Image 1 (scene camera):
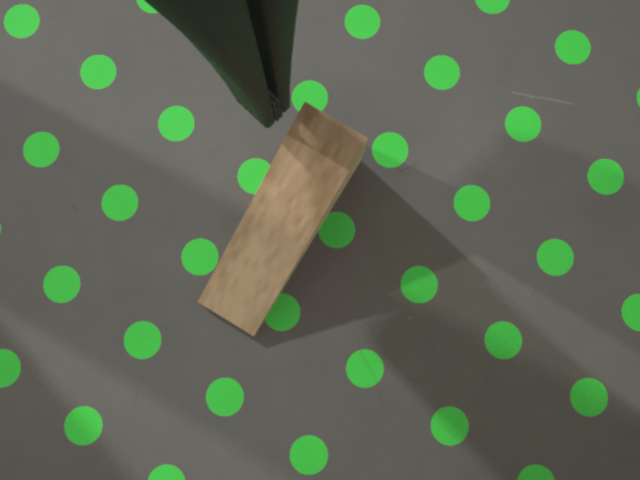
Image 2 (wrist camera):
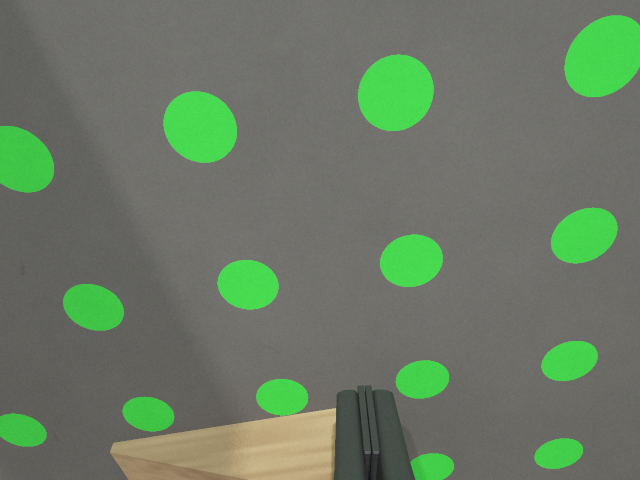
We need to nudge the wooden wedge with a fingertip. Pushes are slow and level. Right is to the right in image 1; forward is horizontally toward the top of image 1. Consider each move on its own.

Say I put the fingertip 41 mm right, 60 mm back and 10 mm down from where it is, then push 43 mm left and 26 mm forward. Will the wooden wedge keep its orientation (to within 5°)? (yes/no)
no

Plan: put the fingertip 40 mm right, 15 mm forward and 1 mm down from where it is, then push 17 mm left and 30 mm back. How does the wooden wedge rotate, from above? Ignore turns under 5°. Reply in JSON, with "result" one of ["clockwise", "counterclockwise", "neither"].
{"result": "neither"}

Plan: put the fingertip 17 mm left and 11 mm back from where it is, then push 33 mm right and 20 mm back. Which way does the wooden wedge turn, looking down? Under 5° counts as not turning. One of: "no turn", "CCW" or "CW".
CW

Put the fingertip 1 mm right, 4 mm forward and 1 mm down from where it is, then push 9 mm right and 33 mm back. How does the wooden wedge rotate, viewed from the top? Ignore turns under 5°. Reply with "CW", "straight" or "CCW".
CW

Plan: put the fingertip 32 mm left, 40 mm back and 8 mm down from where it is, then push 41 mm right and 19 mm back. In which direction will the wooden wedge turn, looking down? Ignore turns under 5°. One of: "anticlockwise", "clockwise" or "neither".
anticlockwise

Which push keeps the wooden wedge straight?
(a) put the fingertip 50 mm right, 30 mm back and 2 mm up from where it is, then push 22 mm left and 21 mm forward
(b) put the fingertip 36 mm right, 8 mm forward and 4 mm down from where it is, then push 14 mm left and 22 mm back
(b)

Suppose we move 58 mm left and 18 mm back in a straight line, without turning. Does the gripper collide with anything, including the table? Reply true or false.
false
